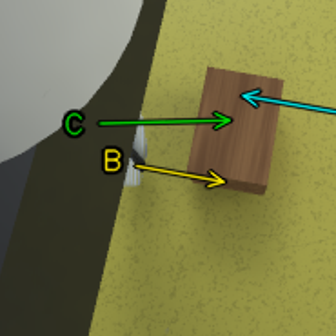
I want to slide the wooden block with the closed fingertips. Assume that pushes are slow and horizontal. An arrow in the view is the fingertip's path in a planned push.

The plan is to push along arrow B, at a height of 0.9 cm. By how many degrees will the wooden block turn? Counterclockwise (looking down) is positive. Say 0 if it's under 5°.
32
